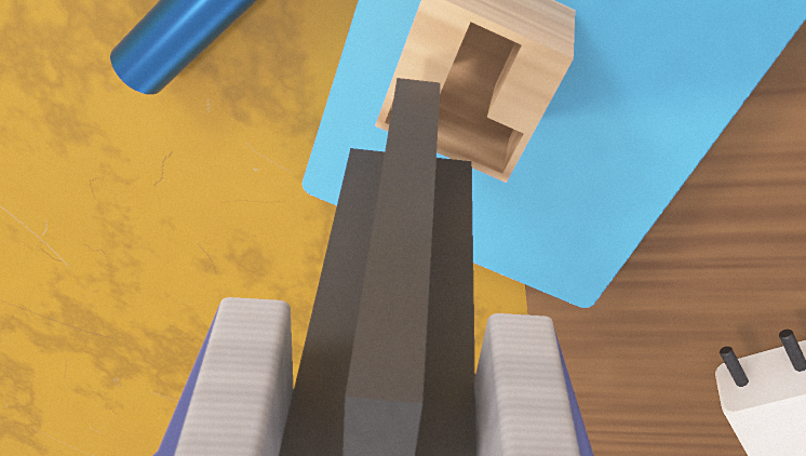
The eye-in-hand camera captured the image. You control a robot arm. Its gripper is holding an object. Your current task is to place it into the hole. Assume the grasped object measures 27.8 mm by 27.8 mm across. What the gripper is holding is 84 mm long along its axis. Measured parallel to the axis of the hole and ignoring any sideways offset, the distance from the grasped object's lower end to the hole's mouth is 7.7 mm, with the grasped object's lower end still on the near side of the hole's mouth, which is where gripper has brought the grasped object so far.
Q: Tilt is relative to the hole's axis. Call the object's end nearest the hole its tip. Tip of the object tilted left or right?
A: Left
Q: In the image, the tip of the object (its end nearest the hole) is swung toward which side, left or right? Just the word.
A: left
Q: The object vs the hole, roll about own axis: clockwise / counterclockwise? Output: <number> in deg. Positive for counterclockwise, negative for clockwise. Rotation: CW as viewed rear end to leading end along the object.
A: 15
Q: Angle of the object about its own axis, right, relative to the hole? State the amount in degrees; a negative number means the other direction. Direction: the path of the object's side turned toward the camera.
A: -15
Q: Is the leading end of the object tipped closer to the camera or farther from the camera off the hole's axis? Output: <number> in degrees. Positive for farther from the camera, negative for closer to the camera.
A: 0
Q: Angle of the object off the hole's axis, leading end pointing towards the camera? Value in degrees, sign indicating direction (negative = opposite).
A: 0
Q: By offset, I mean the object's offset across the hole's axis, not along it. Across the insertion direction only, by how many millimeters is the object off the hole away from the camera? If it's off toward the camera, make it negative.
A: +10.9 mm
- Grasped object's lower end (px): [413, 137]
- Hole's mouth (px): [468, 94]
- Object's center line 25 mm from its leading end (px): [406, 203]
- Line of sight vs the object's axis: 31 degrees
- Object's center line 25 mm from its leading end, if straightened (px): [388, 196]
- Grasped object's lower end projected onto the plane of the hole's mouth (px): [419, 121]
